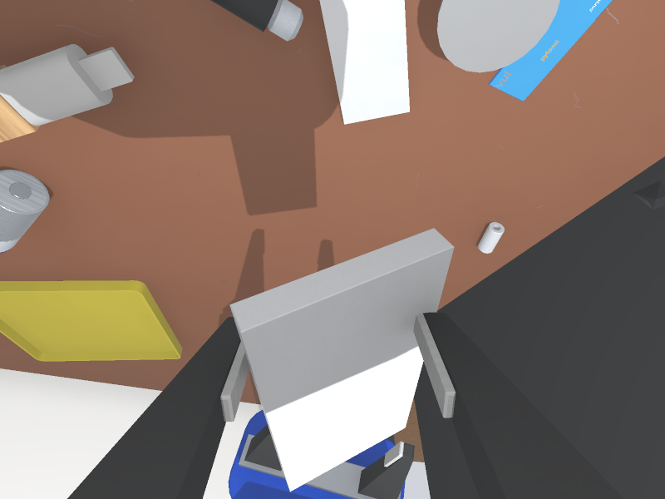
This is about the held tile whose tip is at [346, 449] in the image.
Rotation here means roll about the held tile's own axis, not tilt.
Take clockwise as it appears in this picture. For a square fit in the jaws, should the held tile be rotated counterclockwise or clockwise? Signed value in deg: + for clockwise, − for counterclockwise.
26
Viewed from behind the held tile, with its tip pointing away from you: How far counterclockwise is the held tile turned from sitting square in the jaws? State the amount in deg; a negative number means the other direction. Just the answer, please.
26
